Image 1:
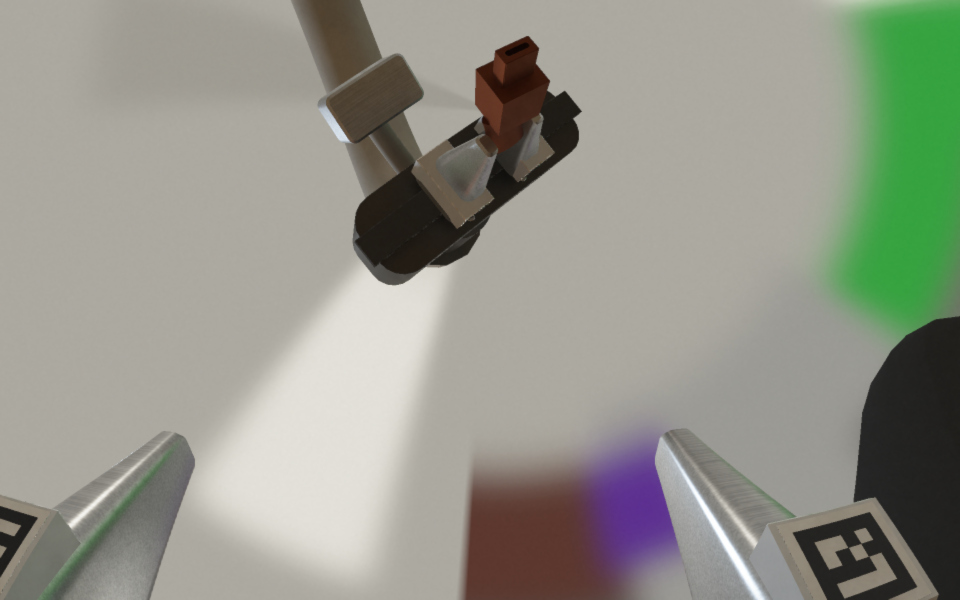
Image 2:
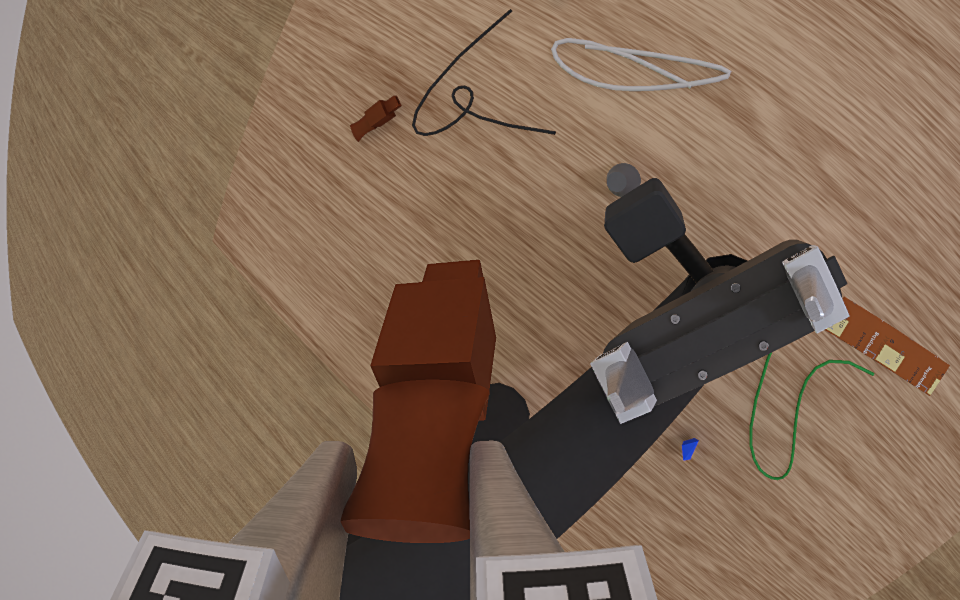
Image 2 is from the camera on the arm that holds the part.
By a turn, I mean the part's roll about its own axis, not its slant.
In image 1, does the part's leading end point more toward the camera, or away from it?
Toward

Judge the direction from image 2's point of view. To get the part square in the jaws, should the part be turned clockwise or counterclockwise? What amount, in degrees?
9 degrees clockwise
